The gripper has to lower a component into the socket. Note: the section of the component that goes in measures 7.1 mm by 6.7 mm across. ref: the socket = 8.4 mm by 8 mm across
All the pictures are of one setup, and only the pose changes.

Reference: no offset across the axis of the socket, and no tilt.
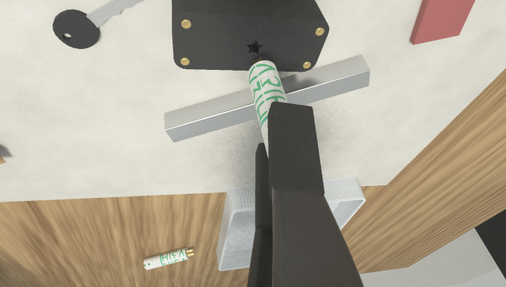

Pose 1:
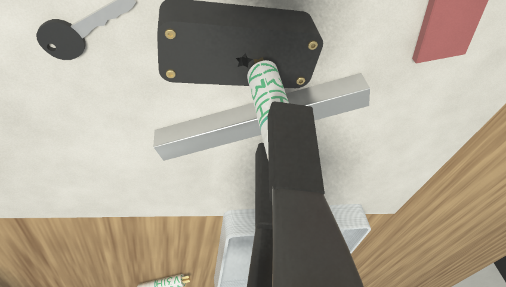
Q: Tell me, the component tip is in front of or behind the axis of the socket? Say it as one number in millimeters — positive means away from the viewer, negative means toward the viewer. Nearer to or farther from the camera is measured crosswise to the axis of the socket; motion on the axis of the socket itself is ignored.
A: 2.6

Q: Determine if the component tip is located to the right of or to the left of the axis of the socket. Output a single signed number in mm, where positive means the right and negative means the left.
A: 6.7

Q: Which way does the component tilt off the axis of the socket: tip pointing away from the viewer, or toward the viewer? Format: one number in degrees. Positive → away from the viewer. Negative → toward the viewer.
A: -5
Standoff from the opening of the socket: 0.4 mm

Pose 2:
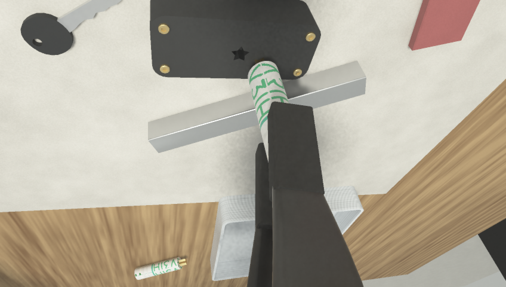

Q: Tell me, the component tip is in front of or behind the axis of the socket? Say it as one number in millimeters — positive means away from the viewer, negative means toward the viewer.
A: 8.1

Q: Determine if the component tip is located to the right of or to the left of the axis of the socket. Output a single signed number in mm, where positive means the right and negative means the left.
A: 7.7

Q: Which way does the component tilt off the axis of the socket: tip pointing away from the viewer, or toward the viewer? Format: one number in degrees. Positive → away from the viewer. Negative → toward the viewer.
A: 0
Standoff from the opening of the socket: 0.2 mm

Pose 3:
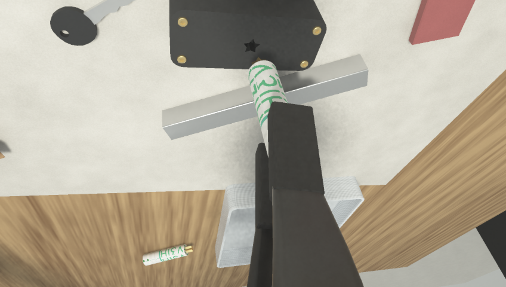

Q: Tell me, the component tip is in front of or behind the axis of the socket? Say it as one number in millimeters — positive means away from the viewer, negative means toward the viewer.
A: 0.7

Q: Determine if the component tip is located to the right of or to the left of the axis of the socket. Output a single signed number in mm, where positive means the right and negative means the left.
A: 1.5

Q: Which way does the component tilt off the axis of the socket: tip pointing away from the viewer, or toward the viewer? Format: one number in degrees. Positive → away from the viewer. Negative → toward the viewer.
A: 0
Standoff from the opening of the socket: 12.1 mm

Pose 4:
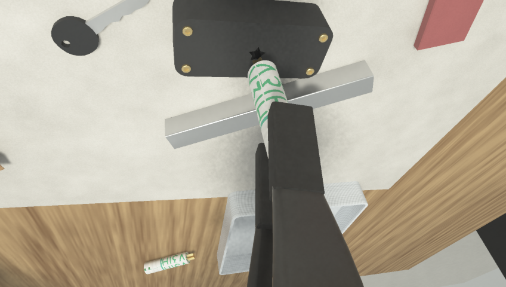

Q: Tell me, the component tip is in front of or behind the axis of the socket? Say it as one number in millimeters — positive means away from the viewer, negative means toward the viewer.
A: -0.1

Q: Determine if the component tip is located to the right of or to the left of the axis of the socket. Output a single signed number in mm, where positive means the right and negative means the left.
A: -0.2

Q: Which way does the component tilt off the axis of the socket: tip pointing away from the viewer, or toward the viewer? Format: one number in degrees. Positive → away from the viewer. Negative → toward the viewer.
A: 0
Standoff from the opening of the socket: 6.0 mm

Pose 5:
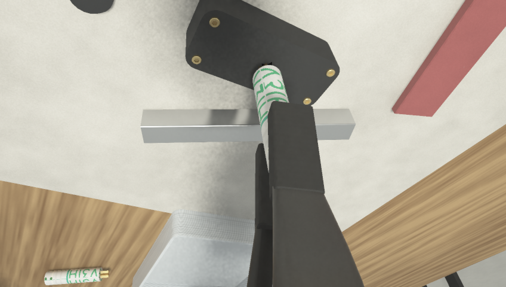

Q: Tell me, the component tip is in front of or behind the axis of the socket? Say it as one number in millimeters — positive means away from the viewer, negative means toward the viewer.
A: -1.9

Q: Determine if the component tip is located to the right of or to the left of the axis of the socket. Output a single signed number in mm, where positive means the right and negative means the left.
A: -1.3

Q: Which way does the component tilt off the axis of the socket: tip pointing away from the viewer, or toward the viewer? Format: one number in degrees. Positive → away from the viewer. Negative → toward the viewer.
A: 0
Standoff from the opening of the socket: 2.2 mm

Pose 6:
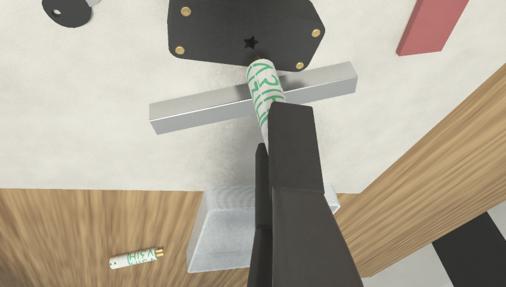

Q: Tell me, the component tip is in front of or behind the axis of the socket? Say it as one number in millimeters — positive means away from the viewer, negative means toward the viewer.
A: 0.2

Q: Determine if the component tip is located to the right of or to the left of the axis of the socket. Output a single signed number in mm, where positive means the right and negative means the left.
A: 0.2

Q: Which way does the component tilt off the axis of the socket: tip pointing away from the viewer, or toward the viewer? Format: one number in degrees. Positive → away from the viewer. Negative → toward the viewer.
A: -2
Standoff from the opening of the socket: 13.5 mm
